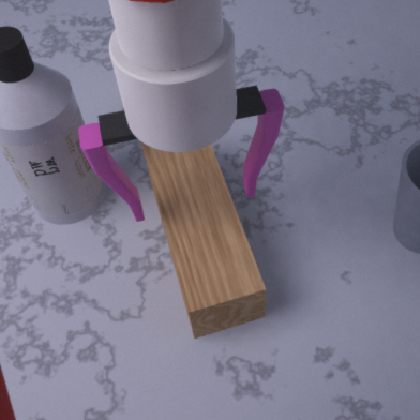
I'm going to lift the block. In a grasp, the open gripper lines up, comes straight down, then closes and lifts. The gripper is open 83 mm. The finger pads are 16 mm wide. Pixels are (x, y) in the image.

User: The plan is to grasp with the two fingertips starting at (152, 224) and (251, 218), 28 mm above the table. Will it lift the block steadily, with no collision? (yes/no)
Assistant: yes
